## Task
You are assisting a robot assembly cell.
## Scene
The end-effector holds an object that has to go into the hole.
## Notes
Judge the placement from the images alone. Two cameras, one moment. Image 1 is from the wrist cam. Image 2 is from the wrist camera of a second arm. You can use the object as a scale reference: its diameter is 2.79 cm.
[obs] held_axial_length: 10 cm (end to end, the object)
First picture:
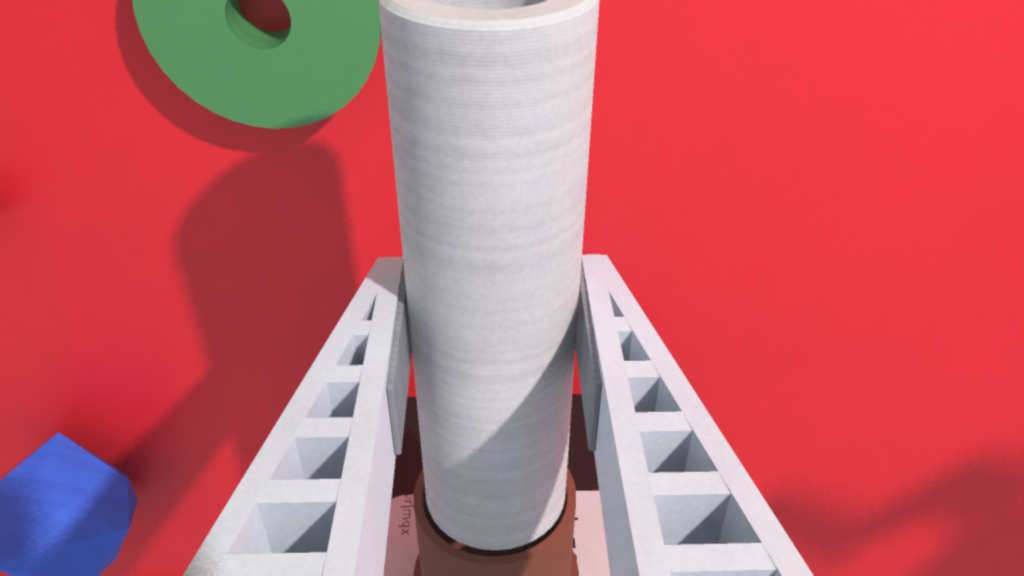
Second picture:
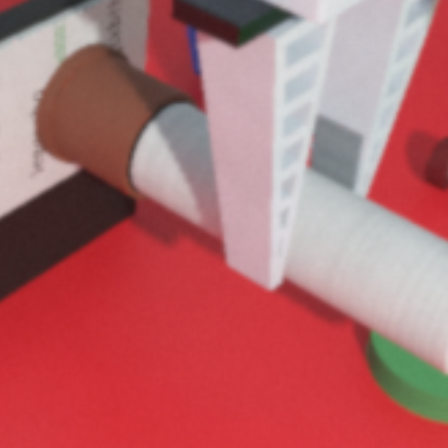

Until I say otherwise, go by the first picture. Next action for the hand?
It's lined up and straight, so push it straight in.
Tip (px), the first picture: (495, 489)
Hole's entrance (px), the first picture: (495, 493)
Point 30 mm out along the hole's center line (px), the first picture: (493, 386)
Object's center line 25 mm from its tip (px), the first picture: (494, 401)
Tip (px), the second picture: (165, 148)
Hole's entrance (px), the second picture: (162, 146)
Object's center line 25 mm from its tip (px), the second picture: (234, 187)
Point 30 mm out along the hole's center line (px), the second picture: (246, 193)
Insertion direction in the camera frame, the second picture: [-0.74, -0.41, 0.53]
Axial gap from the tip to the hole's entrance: 1.2 mm
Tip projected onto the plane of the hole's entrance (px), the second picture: (162, 146)
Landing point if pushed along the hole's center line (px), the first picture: (495, 493)
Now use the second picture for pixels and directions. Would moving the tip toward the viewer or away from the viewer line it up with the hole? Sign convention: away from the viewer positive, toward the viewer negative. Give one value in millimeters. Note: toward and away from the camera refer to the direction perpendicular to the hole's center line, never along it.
0.2
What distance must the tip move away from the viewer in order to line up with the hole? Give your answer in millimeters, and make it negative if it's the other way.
0.2
